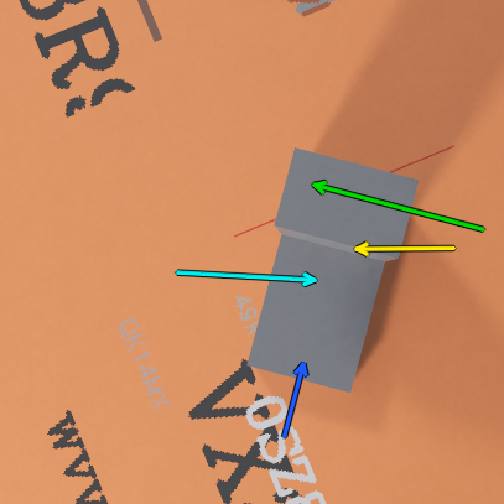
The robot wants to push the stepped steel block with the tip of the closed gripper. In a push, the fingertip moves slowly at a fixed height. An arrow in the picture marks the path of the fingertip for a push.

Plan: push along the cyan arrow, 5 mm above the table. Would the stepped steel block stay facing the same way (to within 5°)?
No.
